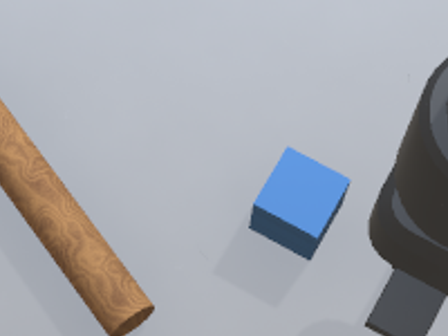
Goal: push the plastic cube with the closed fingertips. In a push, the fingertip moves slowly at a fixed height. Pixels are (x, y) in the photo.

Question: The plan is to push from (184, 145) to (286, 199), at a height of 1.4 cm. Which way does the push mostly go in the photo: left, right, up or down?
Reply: right

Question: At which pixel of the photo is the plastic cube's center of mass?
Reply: (298, 204)

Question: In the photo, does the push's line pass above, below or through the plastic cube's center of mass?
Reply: Through it

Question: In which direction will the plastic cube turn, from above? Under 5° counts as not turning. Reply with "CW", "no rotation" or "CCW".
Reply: no rotation
